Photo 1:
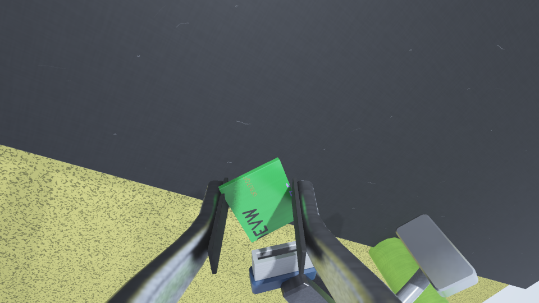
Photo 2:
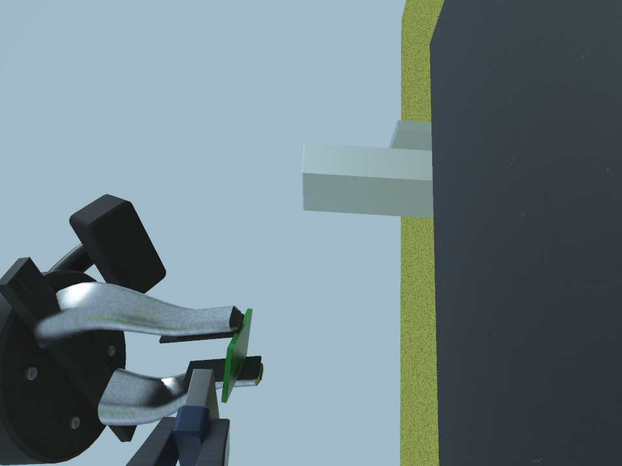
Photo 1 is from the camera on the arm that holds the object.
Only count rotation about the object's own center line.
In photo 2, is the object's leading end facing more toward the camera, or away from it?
toward
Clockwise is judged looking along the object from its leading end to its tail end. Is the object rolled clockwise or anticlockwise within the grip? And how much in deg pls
clockwise, 19 deg
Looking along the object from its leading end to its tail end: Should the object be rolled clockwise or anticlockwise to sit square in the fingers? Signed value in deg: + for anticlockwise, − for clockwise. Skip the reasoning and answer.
19
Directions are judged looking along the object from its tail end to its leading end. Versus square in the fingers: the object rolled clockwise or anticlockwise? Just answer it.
anticlockwise
